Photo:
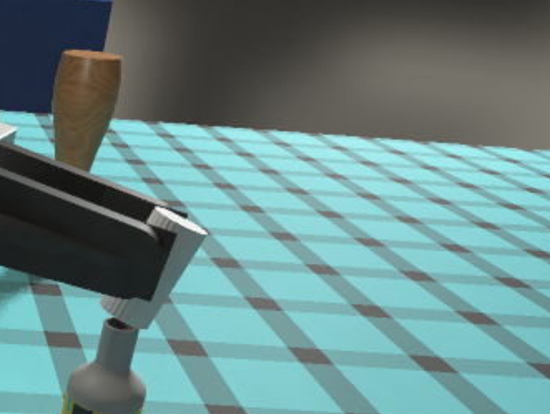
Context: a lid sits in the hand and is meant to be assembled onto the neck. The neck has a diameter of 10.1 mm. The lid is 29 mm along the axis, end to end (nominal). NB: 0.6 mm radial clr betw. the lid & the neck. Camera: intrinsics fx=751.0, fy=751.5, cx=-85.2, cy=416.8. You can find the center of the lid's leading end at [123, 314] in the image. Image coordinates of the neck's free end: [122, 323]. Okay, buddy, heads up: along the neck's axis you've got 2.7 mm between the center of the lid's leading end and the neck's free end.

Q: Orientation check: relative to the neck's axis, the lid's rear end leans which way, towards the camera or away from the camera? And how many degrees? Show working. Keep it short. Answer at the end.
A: If it were straight, the lid would be seen about 67° from end-on
It's seen about 76° from end-on
Its rear end leans 76 - 67 = 9° away from the camera, so its bottom points towards the camera
So: 9° away
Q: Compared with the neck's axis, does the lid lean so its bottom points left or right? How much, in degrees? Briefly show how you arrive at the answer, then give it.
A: Bottom at [123, 314]
20 mm back along its center line: [163, 250]
If it were straight, that would be at [140, 245]
The difference has a component of 23.5 px right
At about 3.9 px/mm, that's 23.5 / 3.9 = 6.0 mm
Its rear end leans asin(6.0 / 20) = 17° that way, so its bottom points left
So: 17° left
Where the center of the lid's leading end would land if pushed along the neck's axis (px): [121, 323]
